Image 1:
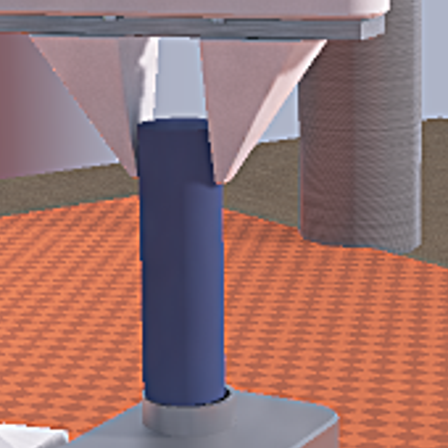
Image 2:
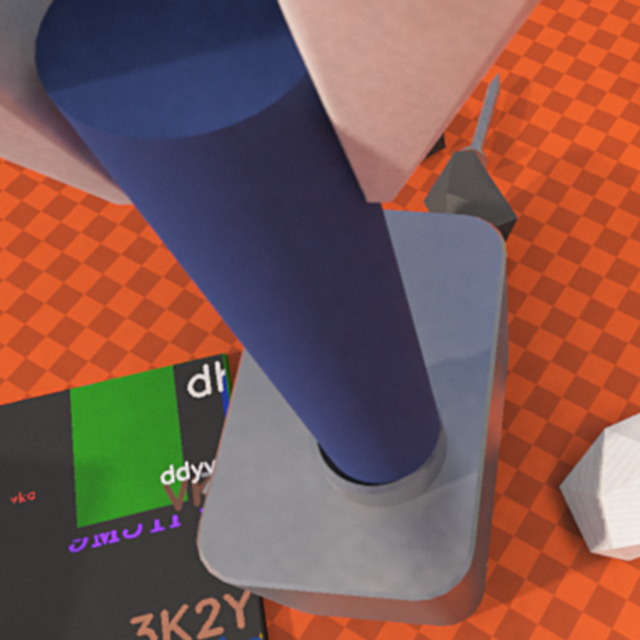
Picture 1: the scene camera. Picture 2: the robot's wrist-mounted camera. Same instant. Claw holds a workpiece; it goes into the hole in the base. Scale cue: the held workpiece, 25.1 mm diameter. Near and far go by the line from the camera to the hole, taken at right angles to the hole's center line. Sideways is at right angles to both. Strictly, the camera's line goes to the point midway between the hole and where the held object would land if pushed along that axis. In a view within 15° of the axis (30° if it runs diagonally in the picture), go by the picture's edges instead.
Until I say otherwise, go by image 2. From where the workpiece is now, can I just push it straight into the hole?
No. Move the workpiece 1.4 mm left. Then guide it straight in.
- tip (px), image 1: (184, 392)
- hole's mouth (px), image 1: (188, 392)
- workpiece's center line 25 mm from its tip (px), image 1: (182, 313)
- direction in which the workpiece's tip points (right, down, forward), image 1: [0.03, 0.98, 0.19]
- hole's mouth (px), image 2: (375, 430)
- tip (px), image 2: (381, 427)
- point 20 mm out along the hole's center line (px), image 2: (352, 385)
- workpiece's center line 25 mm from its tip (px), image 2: (352, 368)
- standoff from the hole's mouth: 0.2 mm
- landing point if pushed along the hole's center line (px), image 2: (382, 428)
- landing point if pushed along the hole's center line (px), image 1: (184, 392)
